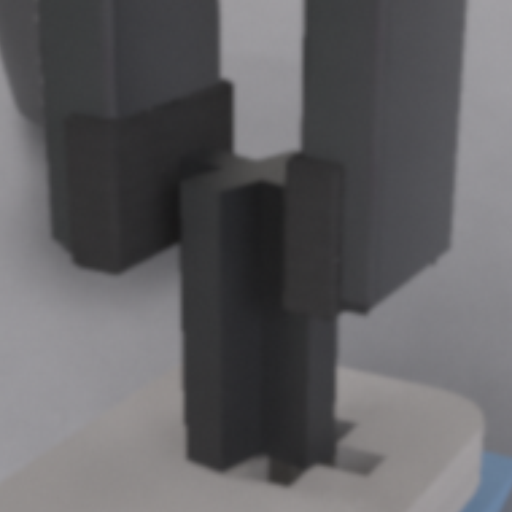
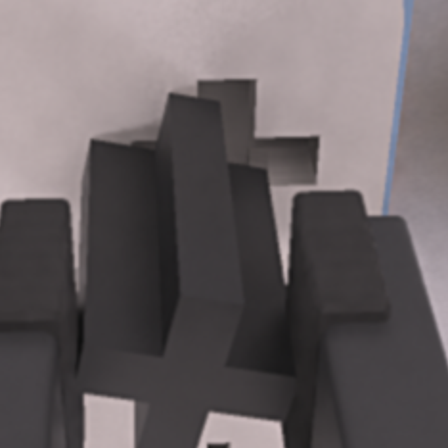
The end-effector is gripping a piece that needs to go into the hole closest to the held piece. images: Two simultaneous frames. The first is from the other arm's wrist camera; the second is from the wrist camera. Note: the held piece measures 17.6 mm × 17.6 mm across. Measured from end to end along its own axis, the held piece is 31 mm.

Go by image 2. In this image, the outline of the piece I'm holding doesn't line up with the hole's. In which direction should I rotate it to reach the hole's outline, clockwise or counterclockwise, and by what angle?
Counterclockwise, 13°.
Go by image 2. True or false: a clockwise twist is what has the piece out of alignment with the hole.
True
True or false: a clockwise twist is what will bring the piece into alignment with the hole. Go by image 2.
False
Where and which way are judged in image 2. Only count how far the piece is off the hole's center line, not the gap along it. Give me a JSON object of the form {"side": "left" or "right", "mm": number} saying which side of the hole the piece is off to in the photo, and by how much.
{"side": "left", "mm": 5.1}
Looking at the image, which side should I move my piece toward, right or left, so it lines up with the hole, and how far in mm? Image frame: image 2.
Right, 5.1 mm
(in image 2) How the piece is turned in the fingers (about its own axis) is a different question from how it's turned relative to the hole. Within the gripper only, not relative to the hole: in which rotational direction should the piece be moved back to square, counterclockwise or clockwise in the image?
Counterclockwise
